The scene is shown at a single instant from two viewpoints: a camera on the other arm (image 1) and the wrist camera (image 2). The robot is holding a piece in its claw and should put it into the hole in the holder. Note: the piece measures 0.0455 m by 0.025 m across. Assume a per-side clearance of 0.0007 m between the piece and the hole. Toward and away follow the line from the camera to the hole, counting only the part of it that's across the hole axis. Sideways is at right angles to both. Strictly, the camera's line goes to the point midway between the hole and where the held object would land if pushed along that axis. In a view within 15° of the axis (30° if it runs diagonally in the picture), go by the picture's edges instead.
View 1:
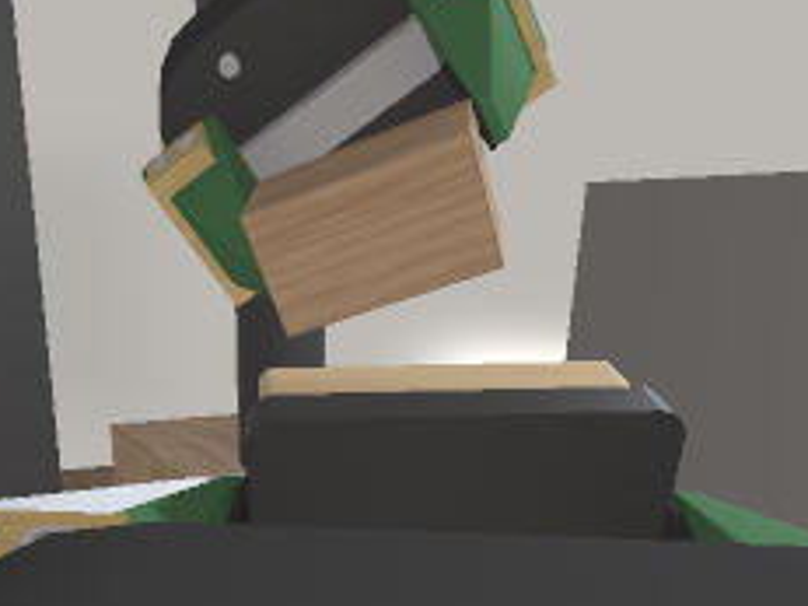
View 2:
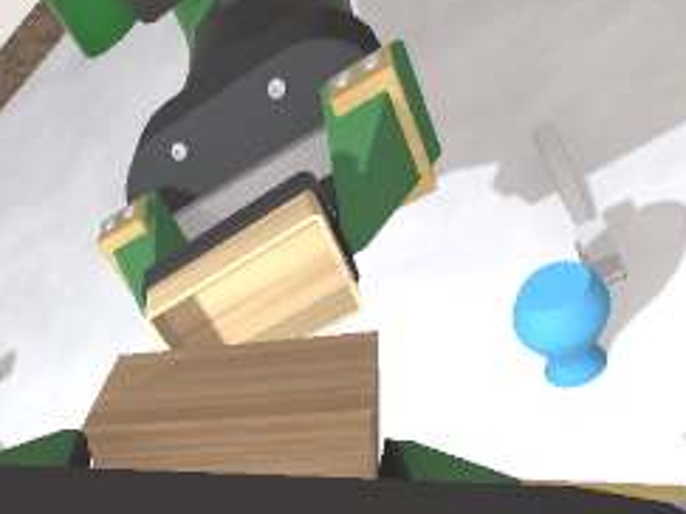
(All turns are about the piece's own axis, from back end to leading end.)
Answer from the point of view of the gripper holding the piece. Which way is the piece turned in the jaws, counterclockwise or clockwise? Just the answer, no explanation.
counterclockwise
